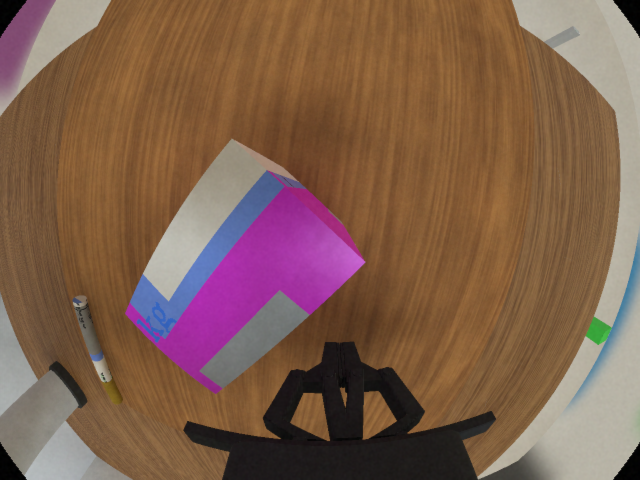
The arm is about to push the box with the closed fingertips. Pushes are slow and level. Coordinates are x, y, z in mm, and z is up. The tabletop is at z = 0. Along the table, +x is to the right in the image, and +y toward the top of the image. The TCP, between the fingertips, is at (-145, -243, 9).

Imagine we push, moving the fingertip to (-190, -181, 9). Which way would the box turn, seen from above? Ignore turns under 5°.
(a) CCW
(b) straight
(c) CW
c

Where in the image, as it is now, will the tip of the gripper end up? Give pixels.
(252, 242)

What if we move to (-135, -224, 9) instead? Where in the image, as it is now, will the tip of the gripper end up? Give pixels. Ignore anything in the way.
(358, 320)

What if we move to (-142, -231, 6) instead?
(345, 327)

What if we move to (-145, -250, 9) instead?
(338, 355)
